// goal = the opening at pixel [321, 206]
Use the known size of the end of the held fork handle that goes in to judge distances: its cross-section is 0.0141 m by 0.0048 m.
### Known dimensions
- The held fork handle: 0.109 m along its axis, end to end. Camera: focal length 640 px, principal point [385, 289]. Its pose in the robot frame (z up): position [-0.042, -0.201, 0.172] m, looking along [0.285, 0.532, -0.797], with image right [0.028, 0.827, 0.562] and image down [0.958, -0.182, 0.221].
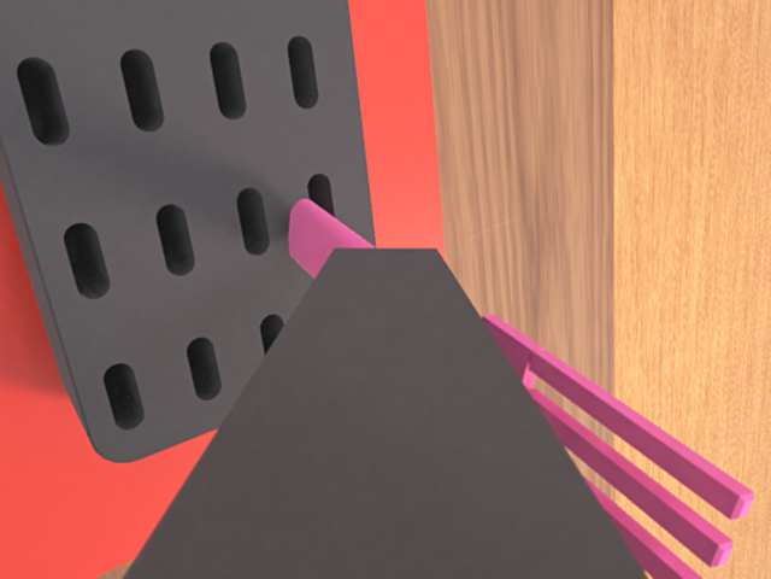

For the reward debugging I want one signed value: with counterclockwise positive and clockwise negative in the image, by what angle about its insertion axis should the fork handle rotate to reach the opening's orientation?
12°

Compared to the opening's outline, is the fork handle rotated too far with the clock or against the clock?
with

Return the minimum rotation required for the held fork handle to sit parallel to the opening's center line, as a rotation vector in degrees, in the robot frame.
[-7, -8, 0]

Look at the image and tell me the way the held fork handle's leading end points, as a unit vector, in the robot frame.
[-0.14, 0.12, -0.98]

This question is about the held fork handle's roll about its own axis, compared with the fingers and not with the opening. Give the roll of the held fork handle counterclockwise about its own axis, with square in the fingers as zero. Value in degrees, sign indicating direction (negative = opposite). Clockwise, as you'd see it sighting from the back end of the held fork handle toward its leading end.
-10

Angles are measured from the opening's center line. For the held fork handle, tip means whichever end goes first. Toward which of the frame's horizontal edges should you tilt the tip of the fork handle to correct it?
Toward the bottom edge

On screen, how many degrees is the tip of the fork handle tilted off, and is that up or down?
10°, up

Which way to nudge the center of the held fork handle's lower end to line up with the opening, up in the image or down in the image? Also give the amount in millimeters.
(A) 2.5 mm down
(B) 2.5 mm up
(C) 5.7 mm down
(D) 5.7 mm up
D

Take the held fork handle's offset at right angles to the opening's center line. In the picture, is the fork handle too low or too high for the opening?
It's too low in the picture.

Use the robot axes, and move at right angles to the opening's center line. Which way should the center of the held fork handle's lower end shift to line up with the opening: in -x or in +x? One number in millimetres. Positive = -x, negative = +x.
3.1

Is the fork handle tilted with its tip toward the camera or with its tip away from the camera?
It's tilted 3° with its tip away from the camera.

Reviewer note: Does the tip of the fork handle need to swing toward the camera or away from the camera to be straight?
The tip needs to swing 3° toward the camera.

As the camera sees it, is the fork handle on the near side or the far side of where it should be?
the near side
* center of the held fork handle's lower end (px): [295, 224]
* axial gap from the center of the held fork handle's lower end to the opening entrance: 1.8 mm
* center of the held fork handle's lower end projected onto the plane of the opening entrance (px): [292, 223]
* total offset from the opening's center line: 8.5 mm
